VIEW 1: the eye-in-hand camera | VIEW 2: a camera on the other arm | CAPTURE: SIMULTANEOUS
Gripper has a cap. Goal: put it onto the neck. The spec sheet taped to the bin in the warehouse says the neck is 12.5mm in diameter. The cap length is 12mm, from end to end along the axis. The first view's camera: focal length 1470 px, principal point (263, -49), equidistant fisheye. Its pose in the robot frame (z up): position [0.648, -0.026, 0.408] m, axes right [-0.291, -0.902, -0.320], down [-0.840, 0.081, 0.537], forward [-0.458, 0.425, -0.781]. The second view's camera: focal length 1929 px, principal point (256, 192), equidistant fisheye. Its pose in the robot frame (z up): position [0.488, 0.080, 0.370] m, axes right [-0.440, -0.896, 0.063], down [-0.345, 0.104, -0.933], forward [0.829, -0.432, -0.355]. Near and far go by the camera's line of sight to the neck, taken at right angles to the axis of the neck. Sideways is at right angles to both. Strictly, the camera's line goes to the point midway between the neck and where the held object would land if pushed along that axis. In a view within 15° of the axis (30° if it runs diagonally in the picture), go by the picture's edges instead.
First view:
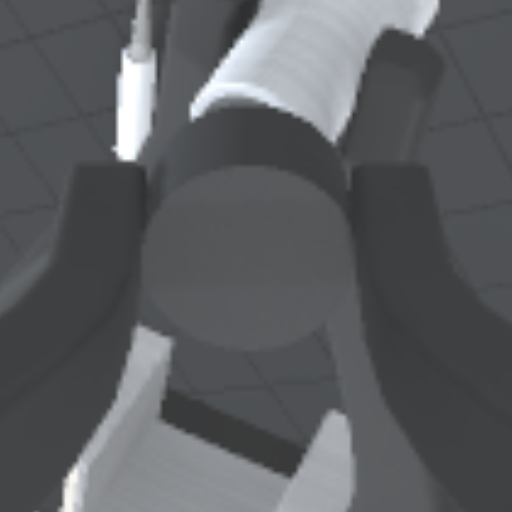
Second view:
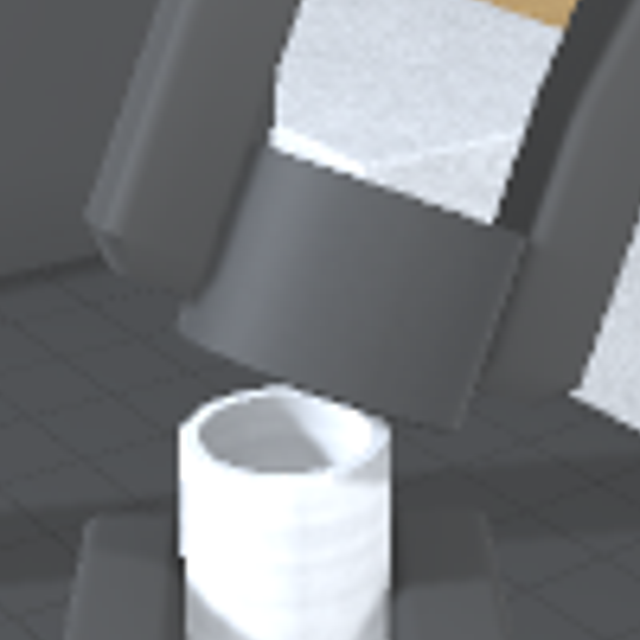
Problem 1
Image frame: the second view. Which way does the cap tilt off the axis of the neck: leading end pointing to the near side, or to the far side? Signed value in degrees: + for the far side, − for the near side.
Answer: -19
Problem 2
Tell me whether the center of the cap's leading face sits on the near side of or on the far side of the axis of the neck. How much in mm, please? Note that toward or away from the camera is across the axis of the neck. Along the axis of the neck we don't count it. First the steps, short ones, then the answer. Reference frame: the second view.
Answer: The second view: leading end at (316, 380), neck at (284, 432)
The first view: leading end at (248, 192), neck at (251, 142)
Let g be the gap along the axis, d the offset away from the second view's camera, and s the offset to the right in the second view
s ≈ 1.9 mm
In the second view it looks 2.9 mm out along the axis: 0.89 g + 0.46 d = 2.9
In the first view it looks 3.8 mm out along the axis: 0.72 g - 0.67 d - 0.19 s = 3.8
Solving: g = 4.2 mm, d = -1.7 mm
Final answer: 1.7 mm to the near side
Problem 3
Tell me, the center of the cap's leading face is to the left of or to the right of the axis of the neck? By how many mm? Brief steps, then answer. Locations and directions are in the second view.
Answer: Leading end at (316, 380), neck at (284, 432)
Gap along the axis ≈ 4.2 mm
Pushed straight on, it lands at (317, 445)
Its miss has a component of 31.9 px right
Scale that way ≈ 17.12 px/mm
Offset = 31.9 / 17.12 = 1.9 mm
Final answer: 1.9 mm right
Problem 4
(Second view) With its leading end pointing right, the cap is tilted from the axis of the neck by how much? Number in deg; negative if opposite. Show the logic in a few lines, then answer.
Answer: Leading end at (316, 380)
10 mm back along its center line: (374, 215)
If it were straight, that would be at (315, 217)
The difference has a component of 61.1 px right
At about 17.85 px/mm, that's 61.1 / 17.85 = 3.4 mm
Its back end leans asin(3.4 / 10) = 20° that way, so its leading end points left
Final answer: -20
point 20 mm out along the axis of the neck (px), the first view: (149, 293)
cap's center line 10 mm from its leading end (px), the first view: (249, 250)
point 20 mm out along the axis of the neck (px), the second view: (280, 107)
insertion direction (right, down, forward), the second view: [0.02, 0.94, 0.35]
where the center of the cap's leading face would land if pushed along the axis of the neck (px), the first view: (267, 163)
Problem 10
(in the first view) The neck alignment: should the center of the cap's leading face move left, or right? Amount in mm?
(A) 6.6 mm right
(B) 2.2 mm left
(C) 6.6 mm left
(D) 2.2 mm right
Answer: B
